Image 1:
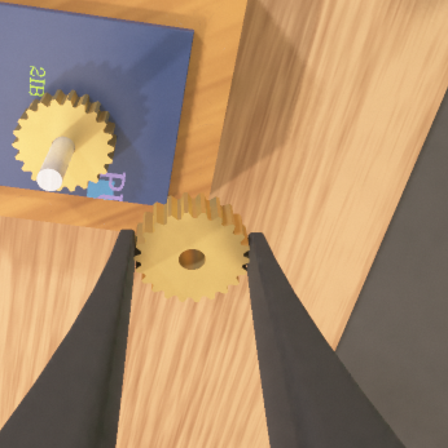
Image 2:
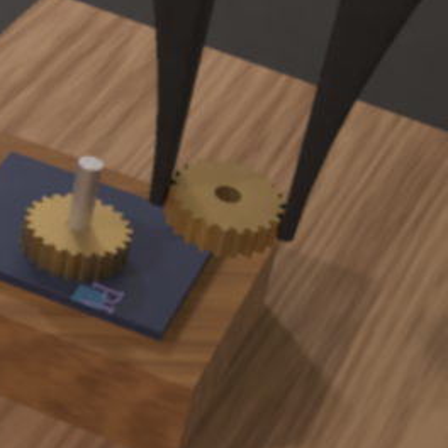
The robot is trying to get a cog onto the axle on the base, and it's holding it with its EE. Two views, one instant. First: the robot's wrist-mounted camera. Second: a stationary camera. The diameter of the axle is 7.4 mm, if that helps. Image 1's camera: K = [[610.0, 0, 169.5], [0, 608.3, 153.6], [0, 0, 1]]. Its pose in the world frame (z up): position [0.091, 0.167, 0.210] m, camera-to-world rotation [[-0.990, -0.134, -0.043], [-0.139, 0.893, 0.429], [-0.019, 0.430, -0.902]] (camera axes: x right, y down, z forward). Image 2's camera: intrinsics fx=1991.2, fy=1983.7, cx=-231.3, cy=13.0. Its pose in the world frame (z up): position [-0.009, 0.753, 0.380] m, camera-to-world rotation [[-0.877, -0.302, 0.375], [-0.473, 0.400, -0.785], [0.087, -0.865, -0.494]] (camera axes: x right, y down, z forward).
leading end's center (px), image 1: [190, 238]
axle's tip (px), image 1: [49, 180]
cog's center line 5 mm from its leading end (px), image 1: [191, 249]
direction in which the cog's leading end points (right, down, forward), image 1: [-0.01, -0.51, 0.86]
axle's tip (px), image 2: [91, 163]
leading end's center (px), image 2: [220, 220]
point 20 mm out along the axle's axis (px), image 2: [102, 107]
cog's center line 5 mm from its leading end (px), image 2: [224, 206]
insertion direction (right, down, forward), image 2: [-0.09, 0.87, 0.49]
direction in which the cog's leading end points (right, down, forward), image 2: [-0.08, 0.82, 0.57]
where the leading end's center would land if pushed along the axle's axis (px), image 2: [218, 230]
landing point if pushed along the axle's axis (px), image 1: [190, 231]

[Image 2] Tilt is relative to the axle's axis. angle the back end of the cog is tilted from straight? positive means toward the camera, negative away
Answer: +5.3°

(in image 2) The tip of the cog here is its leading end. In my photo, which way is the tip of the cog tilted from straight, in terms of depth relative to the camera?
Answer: Away from the camera

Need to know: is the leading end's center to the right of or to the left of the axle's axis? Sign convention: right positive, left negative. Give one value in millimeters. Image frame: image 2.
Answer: +40.0

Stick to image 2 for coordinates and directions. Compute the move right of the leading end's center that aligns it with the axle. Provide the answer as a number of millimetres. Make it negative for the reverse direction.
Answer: -40.0

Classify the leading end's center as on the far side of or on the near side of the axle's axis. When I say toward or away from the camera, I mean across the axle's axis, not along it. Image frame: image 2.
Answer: near side

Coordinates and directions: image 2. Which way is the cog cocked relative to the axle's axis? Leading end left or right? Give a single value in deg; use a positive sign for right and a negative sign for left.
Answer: -1.1
